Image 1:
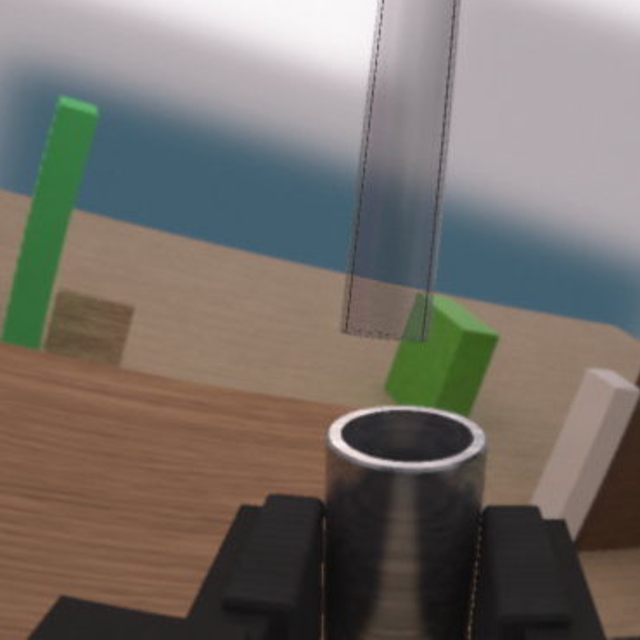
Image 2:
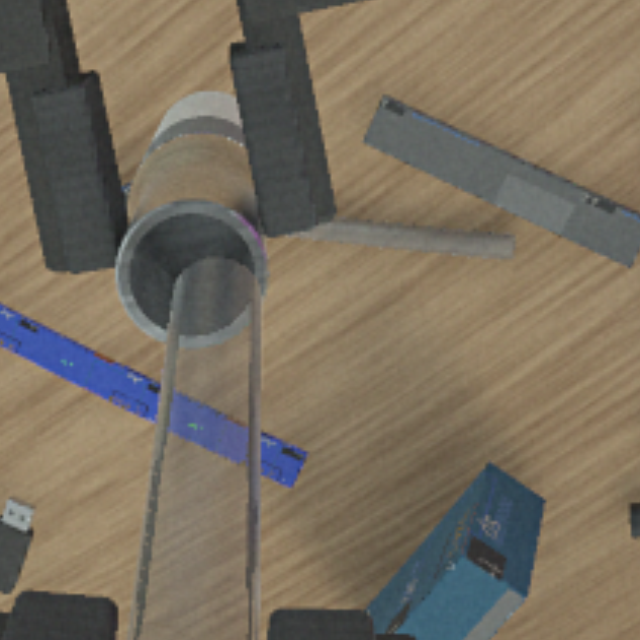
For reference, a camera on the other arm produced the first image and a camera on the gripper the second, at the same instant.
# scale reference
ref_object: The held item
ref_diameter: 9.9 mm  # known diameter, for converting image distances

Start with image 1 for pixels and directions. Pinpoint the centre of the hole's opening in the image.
[407, 434]

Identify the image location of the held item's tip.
[384, 336]

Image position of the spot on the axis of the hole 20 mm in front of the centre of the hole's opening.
[415, 264]

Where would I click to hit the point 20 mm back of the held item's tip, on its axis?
[403, 160]

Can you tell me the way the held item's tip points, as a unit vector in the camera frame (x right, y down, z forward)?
[-0.11, 0.97, -0.20]

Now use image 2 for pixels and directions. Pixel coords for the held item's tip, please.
[217, 297]

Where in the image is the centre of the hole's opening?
[192, 275]

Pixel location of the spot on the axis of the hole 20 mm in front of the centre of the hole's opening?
[186, 314]

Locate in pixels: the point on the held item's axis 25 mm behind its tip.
[209, 413]

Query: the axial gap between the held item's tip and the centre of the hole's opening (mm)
11.6

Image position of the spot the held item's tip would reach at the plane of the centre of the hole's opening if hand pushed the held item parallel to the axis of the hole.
[218, 275]

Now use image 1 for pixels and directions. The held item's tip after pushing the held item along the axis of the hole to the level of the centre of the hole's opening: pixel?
[380, 430]

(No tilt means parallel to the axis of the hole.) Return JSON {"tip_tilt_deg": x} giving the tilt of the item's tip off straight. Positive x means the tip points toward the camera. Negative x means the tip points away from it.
{"tip_tilt_deg": 13}

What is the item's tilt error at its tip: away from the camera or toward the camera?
The tip is off by 13° toward the camera.

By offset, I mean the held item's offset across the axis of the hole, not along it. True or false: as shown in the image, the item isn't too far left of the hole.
False

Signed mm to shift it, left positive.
-3.1 mm

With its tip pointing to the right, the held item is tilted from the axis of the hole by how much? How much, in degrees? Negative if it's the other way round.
-4
